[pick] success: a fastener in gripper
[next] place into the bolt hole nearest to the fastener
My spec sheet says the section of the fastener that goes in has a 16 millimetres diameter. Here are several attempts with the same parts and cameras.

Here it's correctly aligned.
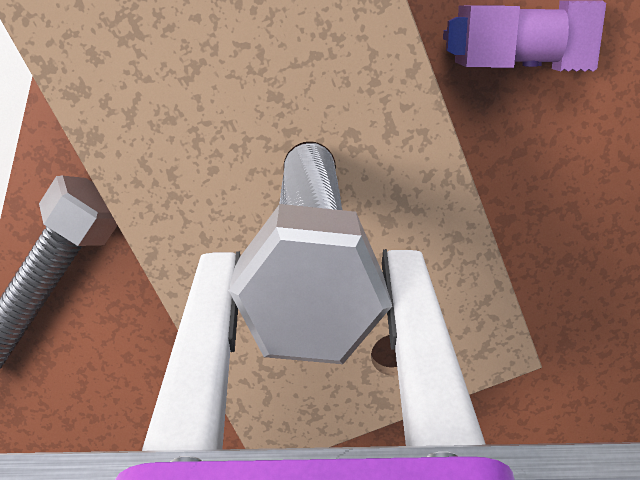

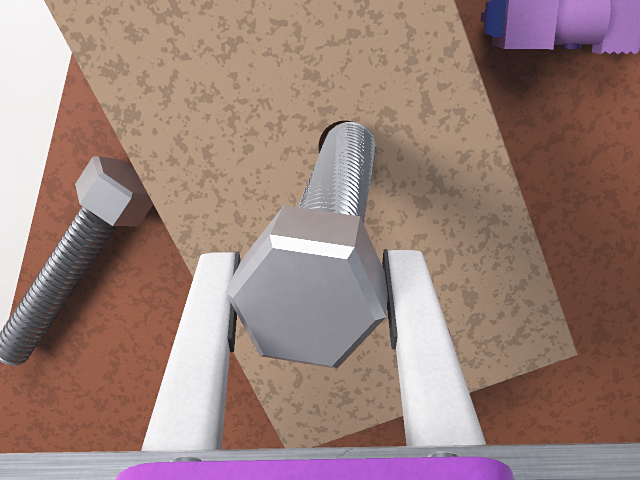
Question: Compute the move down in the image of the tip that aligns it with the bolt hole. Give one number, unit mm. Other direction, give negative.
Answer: 0.6

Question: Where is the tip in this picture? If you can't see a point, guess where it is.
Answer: (350, 146)

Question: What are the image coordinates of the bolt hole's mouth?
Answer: (344, 146)

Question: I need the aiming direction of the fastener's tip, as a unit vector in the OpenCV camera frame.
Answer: [0.12, -0.41, 0.90]

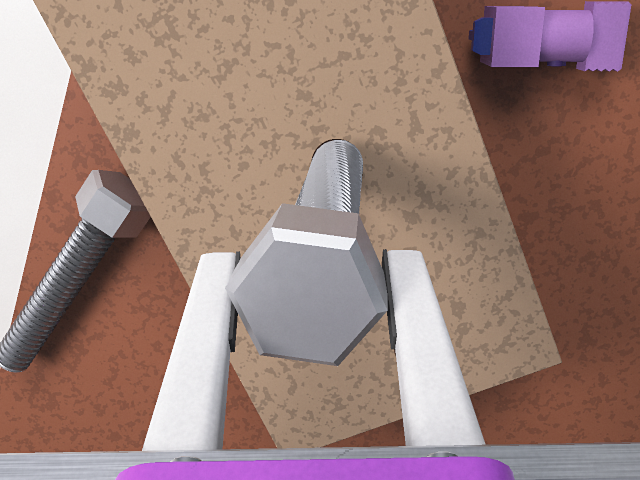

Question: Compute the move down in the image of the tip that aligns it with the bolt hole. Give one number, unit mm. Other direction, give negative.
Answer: 1.7

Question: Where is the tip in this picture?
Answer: (338, 164)

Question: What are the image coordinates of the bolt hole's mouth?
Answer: (336, 163)

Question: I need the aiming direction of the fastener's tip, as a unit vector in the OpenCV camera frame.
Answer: [0.08, -0.35, 0.93]

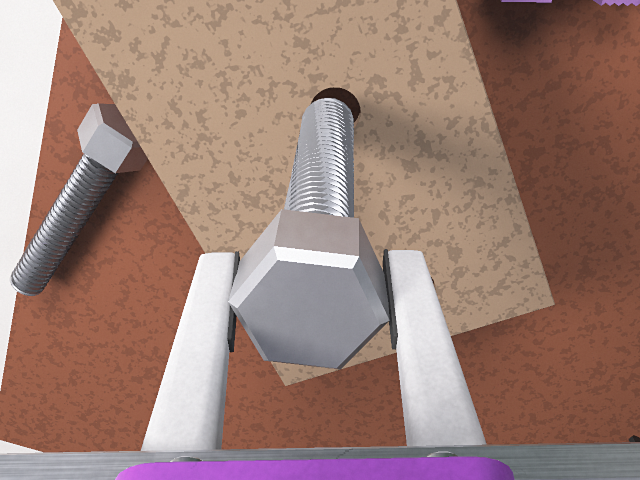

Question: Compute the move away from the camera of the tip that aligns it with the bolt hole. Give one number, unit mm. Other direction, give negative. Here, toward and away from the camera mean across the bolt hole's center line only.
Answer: 0.4

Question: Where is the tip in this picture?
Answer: (327, 122)

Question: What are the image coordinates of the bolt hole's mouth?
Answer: (334, 112)

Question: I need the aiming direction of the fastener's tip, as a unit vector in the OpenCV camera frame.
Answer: [0.04, -0.50, 0.87]

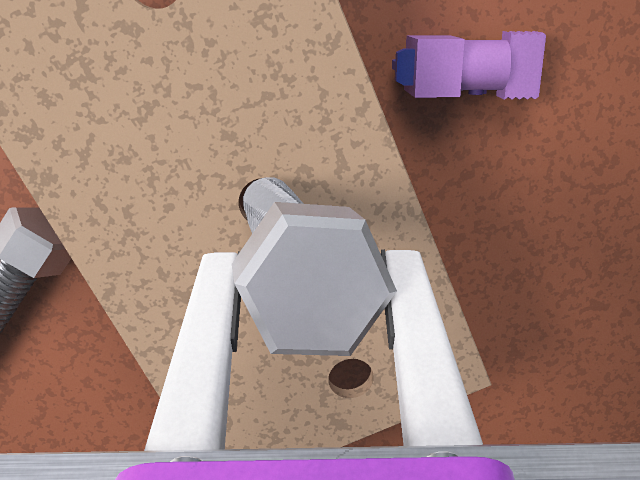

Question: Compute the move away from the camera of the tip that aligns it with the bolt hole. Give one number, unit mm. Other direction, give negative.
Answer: 1.3

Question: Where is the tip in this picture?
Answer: (267, 201)

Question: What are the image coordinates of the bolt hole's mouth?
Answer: (264, 202)

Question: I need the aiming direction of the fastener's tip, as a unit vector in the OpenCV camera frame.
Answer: [-0.16, -0.21, 0.96]

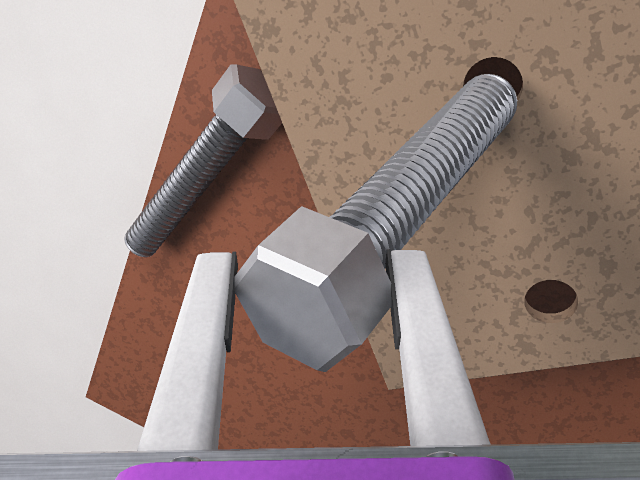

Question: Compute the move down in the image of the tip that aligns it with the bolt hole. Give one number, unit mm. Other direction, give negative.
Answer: -2.5

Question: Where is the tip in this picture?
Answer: (490, 99)

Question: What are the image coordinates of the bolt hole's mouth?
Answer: (492, 86)

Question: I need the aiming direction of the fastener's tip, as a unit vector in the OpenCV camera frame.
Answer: [0.54, -0.54, 0.65]

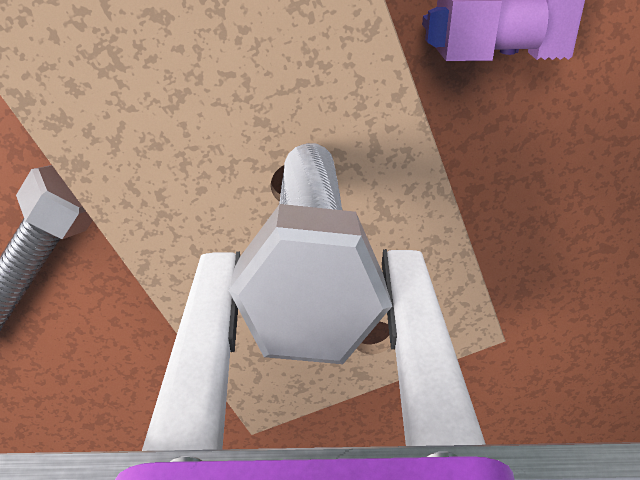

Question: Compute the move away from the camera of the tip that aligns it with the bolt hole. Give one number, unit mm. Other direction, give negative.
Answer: 6.4

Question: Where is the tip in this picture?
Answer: (309, 167)

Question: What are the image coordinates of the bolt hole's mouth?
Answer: (296, 184)

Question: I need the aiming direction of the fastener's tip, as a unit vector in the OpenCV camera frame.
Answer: [-0.02, -0.34, 0.94]

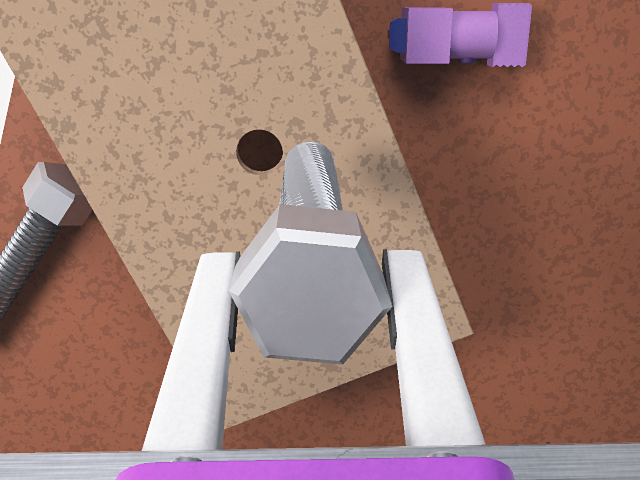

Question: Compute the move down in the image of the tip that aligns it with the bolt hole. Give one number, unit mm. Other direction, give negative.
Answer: 2.0

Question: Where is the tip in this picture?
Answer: (309, 165)

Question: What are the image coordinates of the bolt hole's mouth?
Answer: (259, 152)

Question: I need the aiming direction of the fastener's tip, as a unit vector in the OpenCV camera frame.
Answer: [-0.02, -0.35, 0.94]
